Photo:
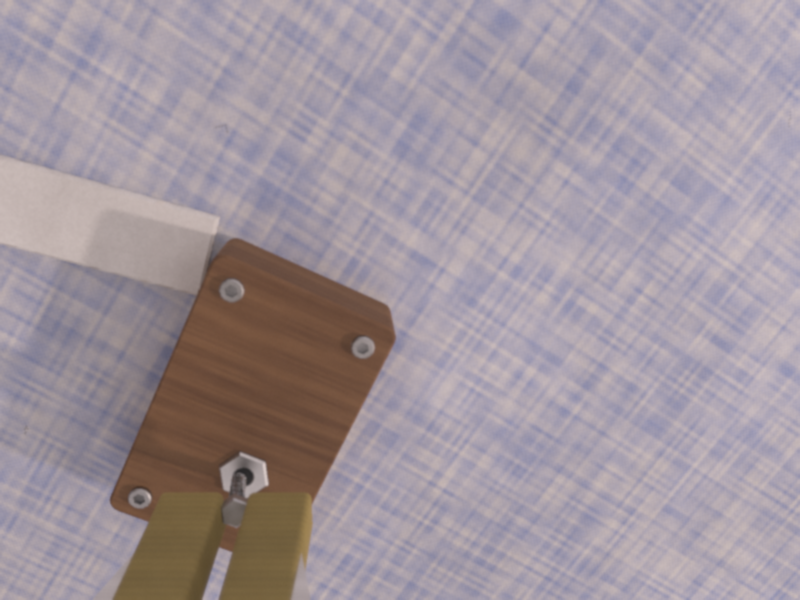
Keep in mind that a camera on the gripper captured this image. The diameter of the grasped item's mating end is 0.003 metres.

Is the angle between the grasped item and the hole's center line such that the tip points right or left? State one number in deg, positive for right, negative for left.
-3
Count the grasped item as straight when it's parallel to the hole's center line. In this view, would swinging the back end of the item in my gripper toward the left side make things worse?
No
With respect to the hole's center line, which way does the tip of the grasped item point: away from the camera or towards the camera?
Away
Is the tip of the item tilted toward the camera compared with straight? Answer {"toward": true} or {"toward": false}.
{"toward": false}
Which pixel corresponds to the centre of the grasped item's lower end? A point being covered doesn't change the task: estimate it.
[238, 480]
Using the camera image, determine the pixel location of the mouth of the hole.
[243, 477]
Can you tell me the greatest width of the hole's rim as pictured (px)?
20 px
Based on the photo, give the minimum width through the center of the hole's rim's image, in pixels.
17 px
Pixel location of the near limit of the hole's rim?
[245, 468]
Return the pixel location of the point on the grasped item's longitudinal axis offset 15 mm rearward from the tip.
[235, 506]
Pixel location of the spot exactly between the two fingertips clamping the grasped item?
[237, 509]
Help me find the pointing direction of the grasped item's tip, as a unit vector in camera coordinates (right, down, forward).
[-0.19, -0.07, 0.98]
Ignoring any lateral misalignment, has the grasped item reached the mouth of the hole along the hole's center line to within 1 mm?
Yes
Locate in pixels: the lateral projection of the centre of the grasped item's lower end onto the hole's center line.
[242, 478]
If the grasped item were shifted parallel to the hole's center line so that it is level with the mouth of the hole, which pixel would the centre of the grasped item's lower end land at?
[239, 479]
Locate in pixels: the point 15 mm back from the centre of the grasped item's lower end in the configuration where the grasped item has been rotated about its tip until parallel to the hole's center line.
[226, 524]
